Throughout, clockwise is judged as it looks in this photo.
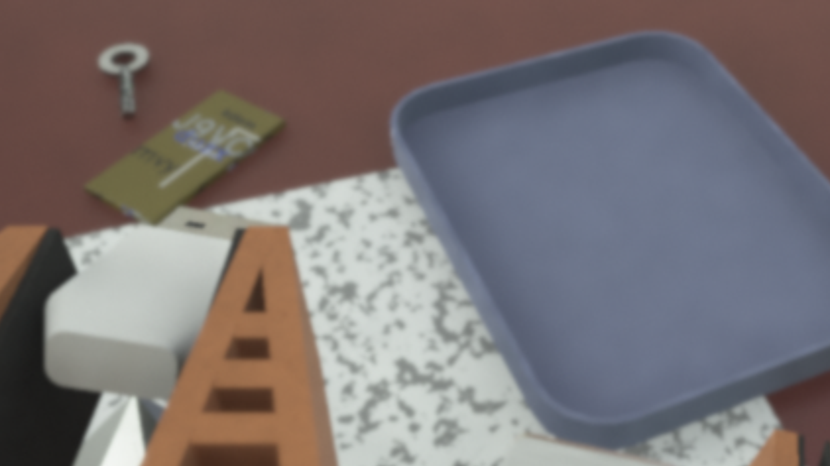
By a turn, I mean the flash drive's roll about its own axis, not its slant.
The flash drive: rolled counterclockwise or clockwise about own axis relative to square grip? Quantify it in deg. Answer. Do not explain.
11° clockwise
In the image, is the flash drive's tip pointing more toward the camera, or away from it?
away
